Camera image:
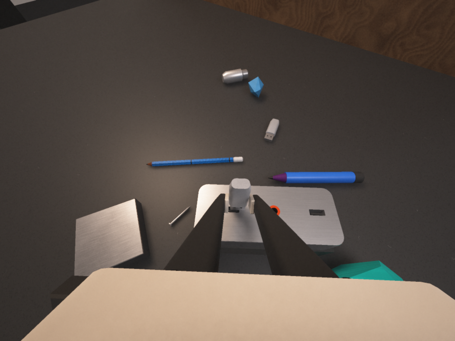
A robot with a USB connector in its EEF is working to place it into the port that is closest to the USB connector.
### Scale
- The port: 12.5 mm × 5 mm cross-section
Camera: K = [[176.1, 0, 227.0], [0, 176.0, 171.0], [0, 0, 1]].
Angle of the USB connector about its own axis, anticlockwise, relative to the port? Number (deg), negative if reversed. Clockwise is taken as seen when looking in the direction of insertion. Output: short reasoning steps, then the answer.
Across its tip, its midline runs from [230, 207] to [244, 207]
Matched to the port, that would run from [230, 207] to [244, 207]
So it's rolled about 0°
=> 0
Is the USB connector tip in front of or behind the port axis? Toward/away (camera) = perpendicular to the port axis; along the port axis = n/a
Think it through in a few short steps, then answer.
Tip at [237, 207], port at [231, 209]
Gap along the axis ≈ 0.2 mm
Pushed straight in, it lands at [237, 207]
Its miss has a component of 2.4 px away from the viewer
Scale that way ≈ 1.16 px/mm
Offset = 2.4 / 1.16 = 2.1 mm
=> behind
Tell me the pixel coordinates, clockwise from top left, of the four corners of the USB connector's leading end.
[230, 204], [244, 205], [244, 210], [230, 209]
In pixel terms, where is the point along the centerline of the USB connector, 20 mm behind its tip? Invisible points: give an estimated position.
[238, 198]
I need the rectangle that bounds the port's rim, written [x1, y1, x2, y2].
[223, 206, 239, 212]
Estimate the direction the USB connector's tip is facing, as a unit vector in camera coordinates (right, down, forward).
[0.00, 0.52, 0.86]
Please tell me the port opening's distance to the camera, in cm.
14.9 cm
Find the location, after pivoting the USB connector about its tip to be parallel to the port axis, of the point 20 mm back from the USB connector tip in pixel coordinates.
[238, 198]
